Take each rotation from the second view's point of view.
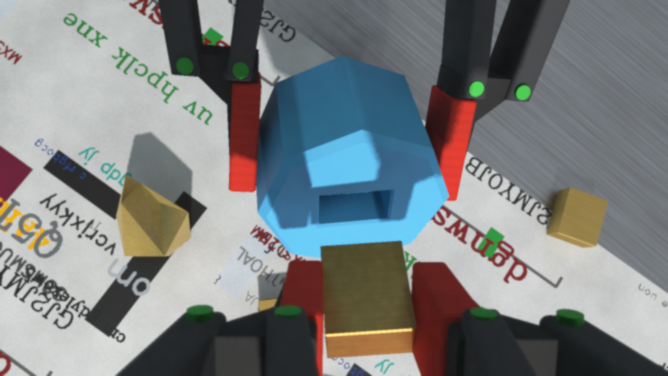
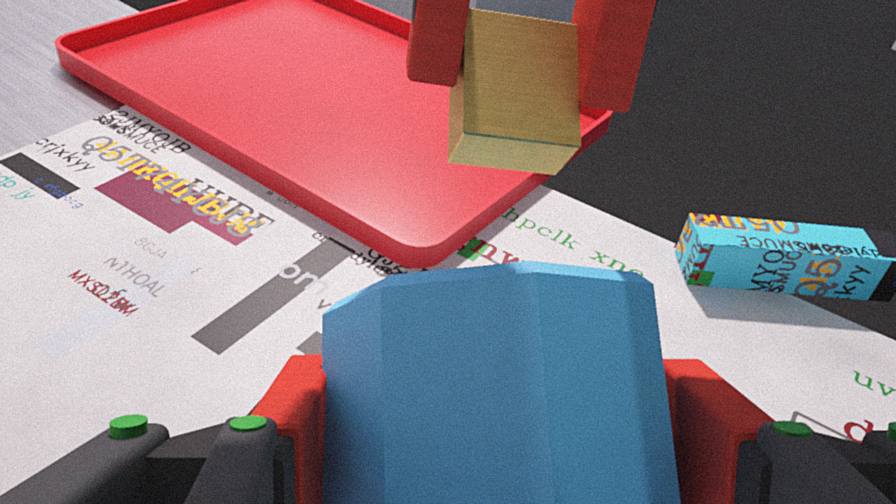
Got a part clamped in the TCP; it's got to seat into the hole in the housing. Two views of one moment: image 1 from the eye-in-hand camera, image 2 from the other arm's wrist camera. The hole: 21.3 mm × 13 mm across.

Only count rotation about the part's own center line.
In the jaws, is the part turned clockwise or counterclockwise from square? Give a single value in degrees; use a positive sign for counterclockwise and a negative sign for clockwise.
-3.5
